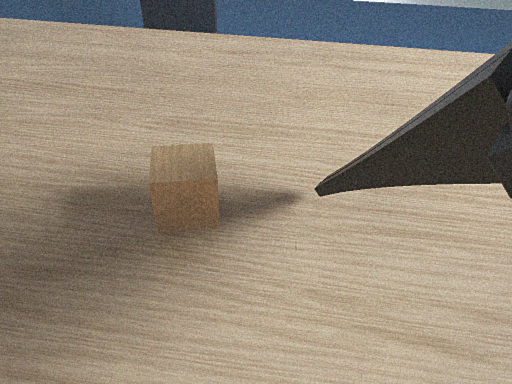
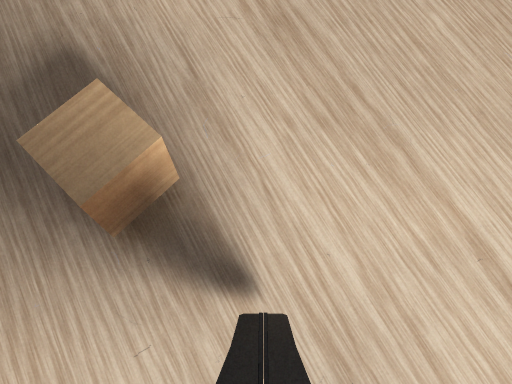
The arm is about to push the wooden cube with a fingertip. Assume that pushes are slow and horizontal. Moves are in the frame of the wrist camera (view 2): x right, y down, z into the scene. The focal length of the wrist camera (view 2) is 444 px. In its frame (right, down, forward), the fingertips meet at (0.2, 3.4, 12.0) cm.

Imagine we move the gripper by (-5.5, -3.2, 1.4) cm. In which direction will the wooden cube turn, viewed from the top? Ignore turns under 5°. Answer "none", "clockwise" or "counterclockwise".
clockwise

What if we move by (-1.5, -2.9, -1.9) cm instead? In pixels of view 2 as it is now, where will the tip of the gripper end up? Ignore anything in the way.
(197, 217)
